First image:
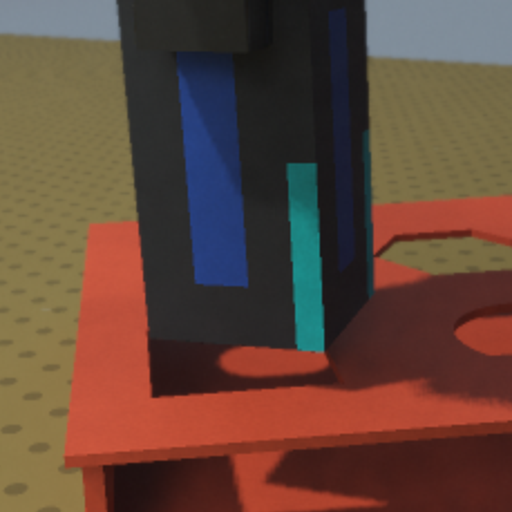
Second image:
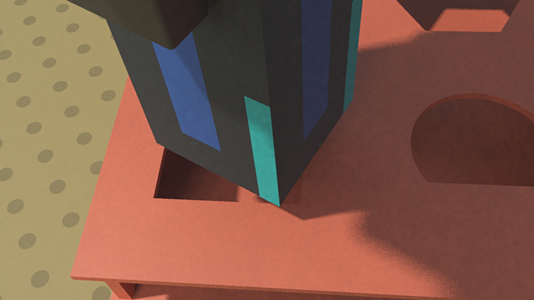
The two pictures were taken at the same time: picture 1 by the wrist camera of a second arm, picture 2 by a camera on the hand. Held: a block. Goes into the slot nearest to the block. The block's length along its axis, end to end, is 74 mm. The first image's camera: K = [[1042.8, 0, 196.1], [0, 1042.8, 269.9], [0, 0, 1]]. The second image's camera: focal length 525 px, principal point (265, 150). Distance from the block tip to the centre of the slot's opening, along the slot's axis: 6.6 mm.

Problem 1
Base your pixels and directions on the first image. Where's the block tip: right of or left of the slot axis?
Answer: right
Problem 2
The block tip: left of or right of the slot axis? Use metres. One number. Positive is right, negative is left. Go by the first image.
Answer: 0.0050
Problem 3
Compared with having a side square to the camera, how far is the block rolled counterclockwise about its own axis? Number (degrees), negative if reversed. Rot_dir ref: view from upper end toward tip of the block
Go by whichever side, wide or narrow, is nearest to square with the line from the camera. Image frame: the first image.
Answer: -21
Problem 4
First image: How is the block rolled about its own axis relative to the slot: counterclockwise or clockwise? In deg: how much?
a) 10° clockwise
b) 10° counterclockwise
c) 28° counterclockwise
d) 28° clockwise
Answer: d
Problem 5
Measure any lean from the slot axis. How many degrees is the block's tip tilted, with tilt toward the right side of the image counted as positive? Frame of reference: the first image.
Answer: 2°
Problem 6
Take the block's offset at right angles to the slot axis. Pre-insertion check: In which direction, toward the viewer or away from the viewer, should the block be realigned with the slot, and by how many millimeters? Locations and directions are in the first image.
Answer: Toward the viewer, 1.0 mm
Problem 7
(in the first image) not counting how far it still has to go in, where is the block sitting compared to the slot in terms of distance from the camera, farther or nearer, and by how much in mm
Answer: farther, 1.0 mm
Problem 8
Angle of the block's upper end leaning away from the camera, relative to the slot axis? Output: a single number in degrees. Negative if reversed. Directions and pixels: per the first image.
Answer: 1
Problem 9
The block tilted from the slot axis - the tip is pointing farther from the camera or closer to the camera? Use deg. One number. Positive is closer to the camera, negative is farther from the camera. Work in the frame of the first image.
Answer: 1
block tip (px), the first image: (266, 314)
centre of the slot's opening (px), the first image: (238, 354)
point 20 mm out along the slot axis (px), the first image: (233, 240)
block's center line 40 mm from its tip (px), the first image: (251, 73)
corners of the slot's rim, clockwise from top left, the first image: (146, 330), (310, 318), (344, 383), (151, 398)
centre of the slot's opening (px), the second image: (234, 140)
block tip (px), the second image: (256, 121)
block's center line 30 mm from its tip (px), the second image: (240, 5)
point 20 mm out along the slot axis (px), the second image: (224, 78)
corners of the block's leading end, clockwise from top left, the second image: (237, 52), (352, 100), (279, 207), (156, 143)
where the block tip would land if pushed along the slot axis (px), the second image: (257, 139)
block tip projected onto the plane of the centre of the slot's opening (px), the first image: (267, 351)
